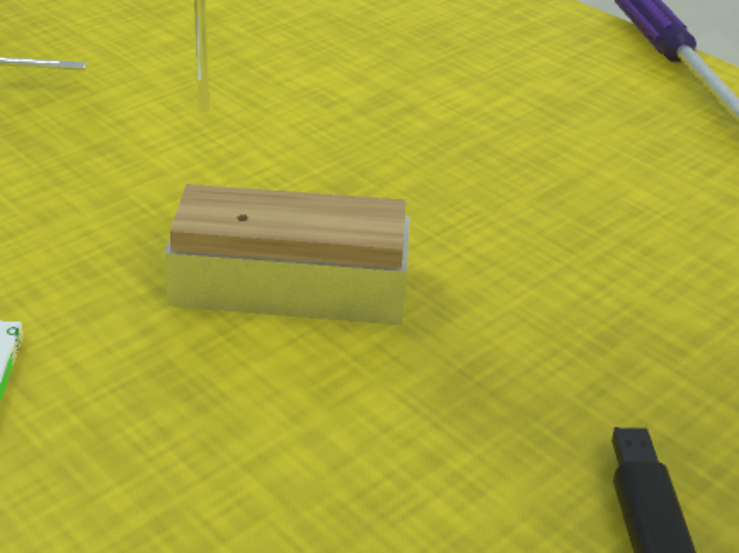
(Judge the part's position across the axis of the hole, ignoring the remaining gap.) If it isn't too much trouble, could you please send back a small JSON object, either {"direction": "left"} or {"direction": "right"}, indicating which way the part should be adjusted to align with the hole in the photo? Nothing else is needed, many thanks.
{"direction": "right"}
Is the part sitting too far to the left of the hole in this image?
Yes
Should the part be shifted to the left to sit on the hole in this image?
No
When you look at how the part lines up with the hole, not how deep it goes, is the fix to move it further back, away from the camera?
No
